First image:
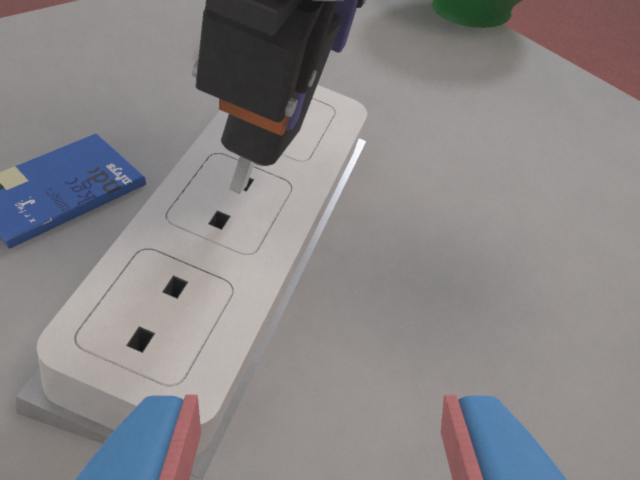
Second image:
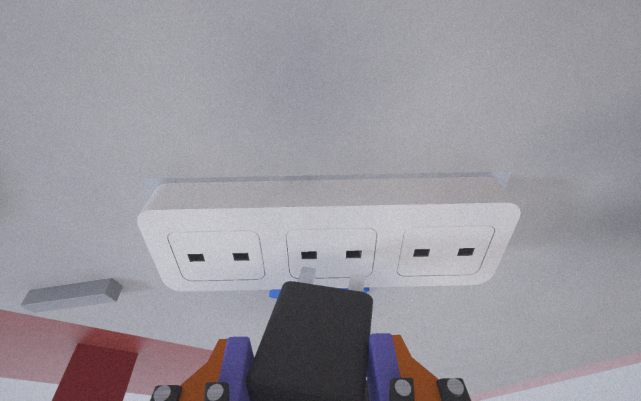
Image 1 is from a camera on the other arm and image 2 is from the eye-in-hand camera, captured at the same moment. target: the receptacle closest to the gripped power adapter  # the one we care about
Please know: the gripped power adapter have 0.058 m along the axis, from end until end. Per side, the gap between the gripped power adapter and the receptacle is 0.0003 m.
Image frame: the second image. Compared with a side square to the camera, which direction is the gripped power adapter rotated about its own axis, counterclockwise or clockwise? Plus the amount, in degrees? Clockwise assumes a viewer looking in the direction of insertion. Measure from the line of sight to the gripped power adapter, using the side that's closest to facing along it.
8 degrees counterclockwise
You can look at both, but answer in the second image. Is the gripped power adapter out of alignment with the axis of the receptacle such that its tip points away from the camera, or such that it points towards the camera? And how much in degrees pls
4 degrees away
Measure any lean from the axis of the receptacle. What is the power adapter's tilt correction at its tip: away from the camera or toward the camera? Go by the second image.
The tip needs 4° toward the camera.
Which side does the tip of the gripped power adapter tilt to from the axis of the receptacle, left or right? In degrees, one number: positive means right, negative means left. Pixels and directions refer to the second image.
12
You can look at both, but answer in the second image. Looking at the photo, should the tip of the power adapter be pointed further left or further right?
It should be pointed further left.
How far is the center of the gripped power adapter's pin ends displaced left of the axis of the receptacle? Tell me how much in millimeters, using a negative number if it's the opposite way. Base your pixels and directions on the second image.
-0.3
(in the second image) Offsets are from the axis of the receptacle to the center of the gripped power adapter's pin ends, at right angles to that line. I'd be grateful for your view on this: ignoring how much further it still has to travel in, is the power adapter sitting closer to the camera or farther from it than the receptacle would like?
closer
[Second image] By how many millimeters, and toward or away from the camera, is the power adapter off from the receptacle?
4.1 mm toward the camera.
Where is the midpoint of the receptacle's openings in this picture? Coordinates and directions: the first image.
x=232, y=200
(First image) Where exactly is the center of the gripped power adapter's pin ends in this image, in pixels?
x=248, y=174
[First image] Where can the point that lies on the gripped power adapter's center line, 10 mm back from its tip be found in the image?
x=257, y=150
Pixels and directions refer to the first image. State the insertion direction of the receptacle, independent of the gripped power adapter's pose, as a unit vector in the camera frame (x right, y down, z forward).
[-0.23, 0.64, 0.73]
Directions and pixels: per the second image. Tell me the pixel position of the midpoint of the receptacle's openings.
x=331, y=254
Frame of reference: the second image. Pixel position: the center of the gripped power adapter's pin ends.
x=333, y=273
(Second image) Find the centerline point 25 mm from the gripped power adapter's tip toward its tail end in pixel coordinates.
x=322, y=319
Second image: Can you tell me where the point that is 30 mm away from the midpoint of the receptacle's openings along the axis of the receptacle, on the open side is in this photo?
x=334, y=306
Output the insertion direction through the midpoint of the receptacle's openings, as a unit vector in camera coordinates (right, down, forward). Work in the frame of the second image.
[-0.02, -0.60, 0.80]
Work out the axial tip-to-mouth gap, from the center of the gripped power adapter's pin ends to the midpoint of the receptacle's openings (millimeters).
15.4
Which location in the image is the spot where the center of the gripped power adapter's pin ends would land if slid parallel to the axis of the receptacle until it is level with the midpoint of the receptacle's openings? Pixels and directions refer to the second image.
x=331, y=248
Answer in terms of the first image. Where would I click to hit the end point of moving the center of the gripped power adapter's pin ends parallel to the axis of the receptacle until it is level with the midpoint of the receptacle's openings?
x=242, y=205
